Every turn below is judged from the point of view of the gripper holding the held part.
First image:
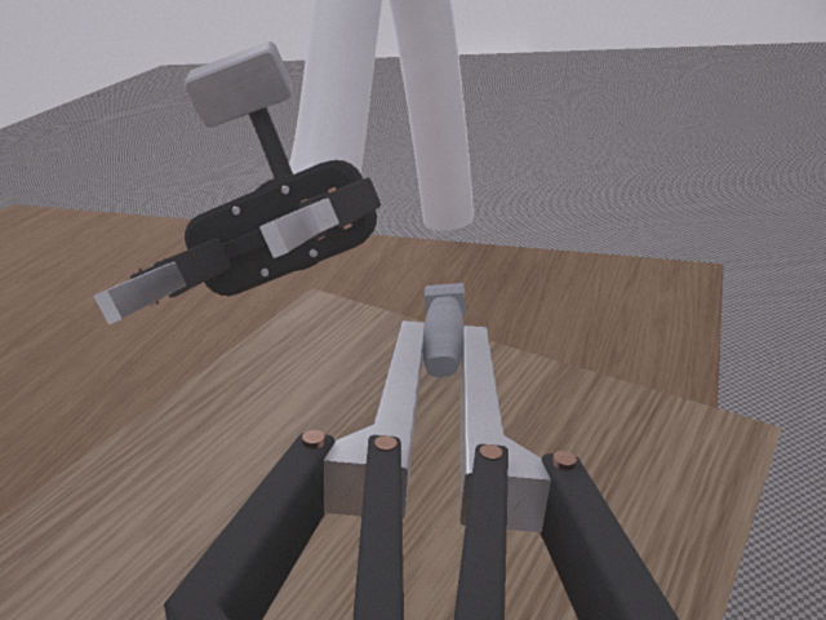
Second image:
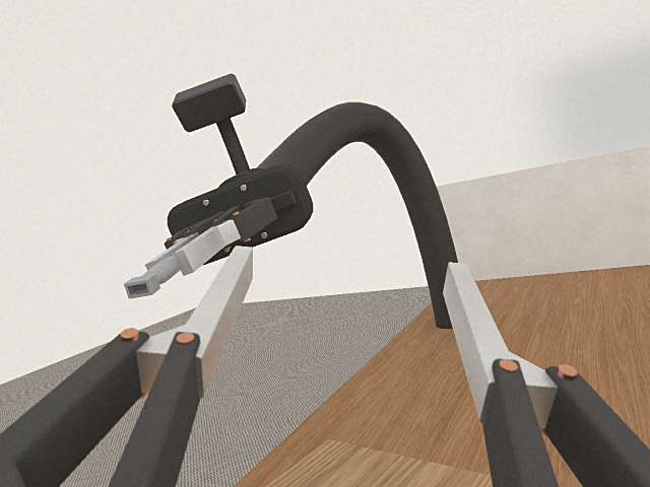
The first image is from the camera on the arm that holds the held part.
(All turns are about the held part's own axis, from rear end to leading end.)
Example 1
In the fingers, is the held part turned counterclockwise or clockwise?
counterclockwise
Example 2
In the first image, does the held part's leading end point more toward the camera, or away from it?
away
